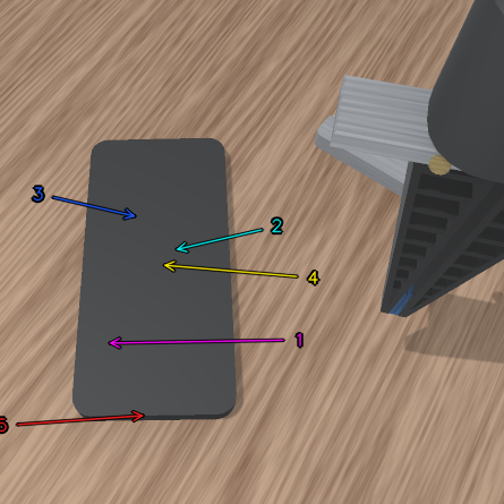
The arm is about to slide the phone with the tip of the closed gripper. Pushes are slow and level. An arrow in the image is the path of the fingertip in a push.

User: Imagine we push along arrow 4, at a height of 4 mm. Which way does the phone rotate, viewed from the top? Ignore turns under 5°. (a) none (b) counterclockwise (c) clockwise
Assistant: a
